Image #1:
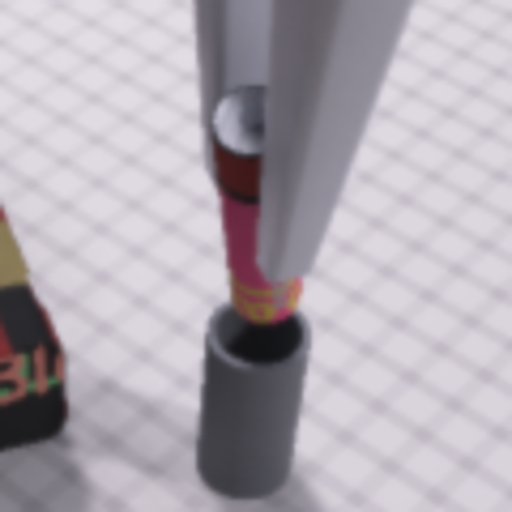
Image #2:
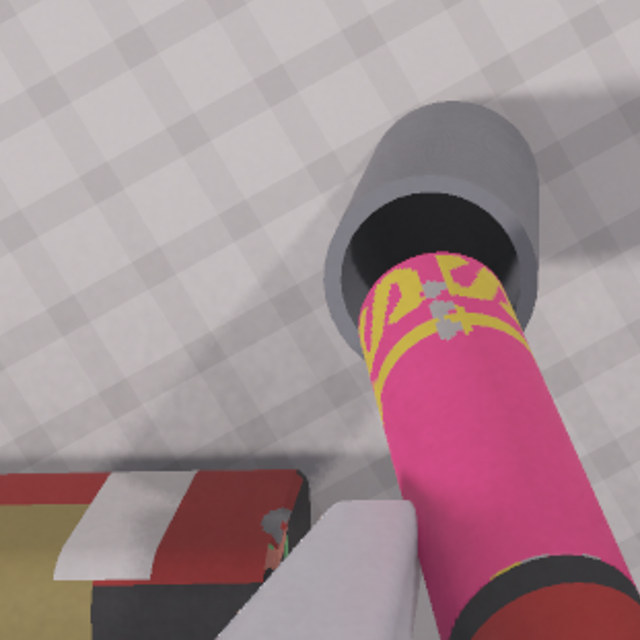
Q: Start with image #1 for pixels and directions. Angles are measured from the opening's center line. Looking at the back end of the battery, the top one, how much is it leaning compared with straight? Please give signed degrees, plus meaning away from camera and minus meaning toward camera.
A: -18°
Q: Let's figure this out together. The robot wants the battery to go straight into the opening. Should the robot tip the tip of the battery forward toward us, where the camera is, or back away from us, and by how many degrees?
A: Forward toward us, 18 degrees.
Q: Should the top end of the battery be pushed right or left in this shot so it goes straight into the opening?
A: Right.
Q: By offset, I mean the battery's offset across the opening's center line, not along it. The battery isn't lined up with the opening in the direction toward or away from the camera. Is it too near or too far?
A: Too near
